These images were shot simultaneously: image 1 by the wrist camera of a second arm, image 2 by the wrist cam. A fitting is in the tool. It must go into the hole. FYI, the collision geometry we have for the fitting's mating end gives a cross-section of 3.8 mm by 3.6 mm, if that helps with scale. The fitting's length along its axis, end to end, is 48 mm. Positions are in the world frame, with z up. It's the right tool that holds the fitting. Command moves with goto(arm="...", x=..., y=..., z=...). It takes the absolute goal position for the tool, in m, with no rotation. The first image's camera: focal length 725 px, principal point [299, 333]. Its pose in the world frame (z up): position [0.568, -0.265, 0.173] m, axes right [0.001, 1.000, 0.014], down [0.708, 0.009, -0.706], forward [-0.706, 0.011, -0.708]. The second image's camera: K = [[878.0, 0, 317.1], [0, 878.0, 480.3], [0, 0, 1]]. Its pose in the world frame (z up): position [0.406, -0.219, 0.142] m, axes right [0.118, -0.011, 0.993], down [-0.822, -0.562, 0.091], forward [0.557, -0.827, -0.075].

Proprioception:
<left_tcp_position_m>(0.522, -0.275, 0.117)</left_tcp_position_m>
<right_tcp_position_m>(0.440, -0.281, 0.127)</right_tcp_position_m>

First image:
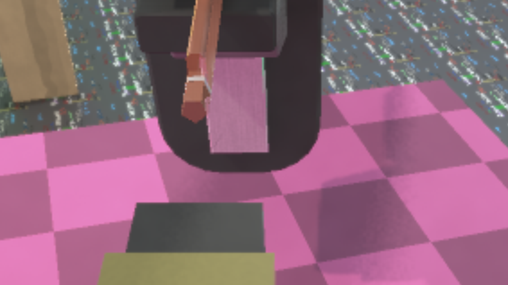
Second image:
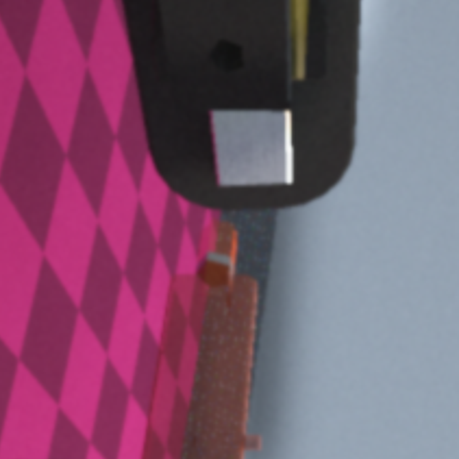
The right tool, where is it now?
(0.440, -0.281, 0.127)
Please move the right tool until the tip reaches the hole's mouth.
goto(arm="right", x=0.466, y=-0.277, z=0.123)
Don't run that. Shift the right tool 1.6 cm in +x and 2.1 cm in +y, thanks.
goto(arm="right", x=0.456, y=-0.260, z=0.127)
